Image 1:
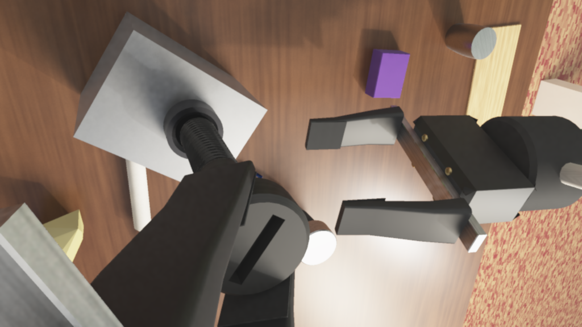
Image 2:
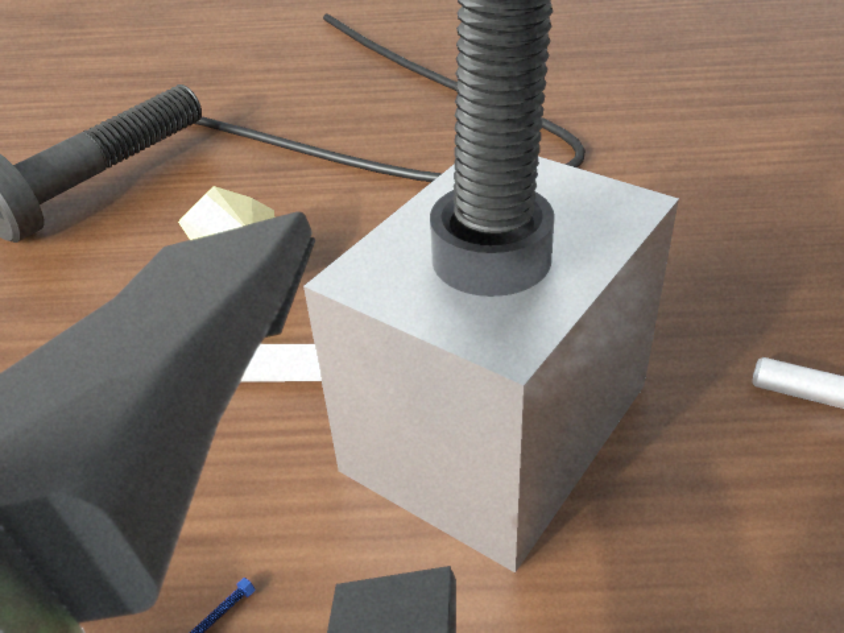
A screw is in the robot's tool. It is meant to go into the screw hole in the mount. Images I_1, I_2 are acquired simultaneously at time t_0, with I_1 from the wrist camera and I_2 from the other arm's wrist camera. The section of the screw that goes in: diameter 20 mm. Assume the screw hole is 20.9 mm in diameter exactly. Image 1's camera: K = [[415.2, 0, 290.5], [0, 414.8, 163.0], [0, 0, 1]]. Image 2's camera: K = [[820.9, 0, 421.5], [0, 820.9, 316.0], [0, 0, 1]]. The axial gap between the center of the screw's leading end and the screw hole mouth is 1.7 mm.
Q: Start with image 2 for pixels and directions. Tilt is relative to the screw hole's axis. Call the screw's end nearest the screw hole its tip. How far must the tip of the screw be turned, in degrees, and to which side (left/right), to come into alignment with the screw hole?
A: 2 degrees, right
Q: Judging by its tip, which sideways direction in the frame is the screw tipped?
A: Left
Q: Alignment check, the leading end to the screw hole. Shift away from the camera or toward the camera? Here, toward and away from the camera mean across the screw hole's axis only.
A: away
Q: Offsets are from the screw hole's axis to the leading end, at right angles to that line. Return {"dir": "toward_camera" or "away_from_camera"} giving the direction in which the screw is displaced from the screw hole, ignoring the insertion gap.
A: {"dir": "toward_camera"}
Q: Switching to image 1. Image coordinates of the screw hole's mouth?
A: (195, 134)
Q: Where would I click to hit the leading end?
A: (198, 134)
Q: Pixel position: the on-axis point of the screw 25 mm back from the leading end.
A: (206, 151)
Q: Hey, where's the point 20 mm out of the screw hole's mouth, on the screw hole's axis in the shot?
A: (202, 148)
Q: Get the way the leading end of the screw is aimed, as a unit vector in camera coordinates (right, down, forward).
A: [-0.36, -0.39, 0.85]
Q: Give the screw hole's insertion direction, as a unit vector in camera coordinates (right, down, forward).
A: [-0.37, -0.43, 0.83]
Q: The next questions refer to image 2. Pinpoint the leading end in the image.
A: (493, 212)
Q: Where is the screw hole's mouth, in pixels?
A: (491, 215)
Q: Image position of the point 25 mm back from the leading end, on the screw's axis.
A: (498, 118)
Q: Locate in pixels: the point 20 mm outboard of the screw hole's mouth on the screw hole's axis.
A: (492, 143)
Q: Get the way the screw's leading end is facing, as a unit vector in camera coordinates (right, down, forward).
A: [0.01, 0.76, 0.65]
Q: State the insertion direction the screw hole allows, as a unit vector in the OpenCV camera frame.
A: [0.05, 0.75, 0.66]
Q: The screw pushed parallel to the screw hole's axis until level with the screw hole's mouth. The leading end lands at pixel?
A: (493, 217)
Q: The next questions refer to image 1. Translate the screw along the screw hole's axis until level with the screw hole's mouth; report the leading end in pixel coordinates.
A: (197, 133)
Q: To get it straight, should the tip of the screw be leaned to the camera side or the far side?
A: Lean it 3° to the camera side.
